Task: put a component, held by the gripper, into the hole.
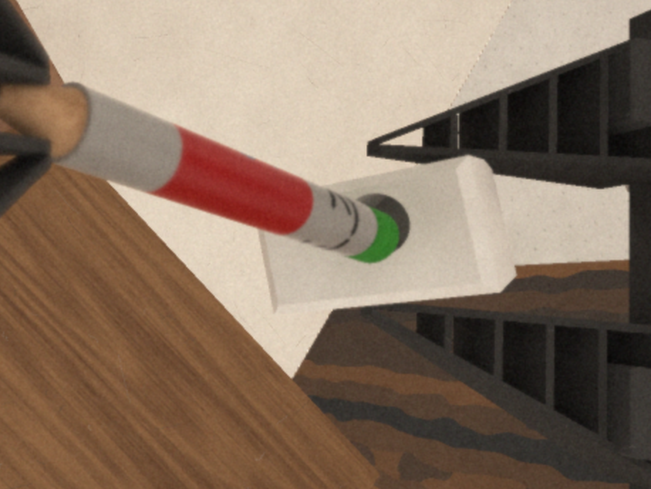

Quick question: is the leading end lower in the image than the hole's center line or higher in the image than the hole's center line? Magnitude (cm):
Lower, 0.23 cm
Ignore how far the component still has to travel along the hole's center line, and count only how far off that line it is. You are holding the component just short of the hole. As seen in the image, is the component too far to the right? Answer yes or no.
Yes
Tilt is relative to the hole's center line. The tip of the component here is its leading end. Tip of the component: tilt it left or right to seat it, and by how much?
Left by 13°
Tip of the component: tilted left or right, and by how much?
Right by 13°
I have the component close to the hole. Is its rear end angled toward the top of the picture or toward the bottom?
Top
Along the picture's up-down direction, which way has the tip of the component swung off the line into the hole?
Downward
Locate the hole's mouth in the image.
[374, 224]
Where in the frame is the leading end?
[373, 237]
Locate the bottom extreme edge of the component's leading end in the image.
[371, 258]
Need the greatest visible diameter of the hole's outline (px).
68 px
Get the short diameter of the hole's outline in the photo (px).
63 px
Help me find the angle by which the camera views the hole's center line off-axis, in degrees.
13 deg
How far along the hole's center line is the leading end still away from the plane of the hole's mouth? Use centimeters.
Hard to tell when looking along the axis: probably 0.00 to 1.50 cm. A side view would help.
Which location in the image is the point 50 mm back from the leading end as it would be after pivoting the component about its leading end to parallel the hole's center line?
[282, 256]
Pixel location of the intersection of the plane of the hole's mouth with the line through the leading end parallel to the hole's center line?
[378, 236]
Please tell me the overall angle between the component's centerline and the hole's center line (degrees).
18 deg
